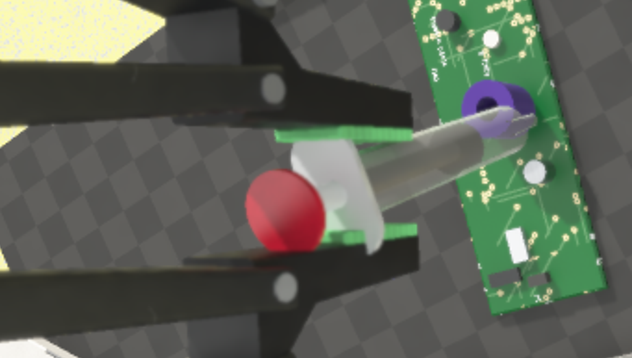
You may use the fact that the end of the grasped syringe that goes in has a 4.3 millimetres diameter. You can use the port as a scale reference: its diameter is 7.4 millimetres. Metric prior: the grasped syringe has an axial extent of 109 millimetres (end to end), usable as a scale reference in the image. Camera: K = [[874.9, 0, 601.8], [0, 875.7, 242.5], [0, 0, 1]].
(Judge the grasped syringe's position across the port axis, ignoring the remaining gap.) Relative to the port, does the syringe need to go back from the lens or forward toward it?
Back from the lens, 17.0 mm.
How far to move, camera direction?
17.0 mm away from the camera.
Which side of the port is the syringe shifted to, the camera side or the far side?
The camera side, 17.0 mm.
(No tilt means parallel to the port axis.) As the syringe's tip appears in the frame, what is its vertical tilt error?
Tip tilted up
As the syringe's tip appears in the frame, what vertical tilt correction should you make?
Tip tilted down
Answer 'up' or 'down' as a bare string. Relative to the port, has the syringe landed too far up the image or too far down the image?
down
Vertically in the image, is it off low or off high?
Low
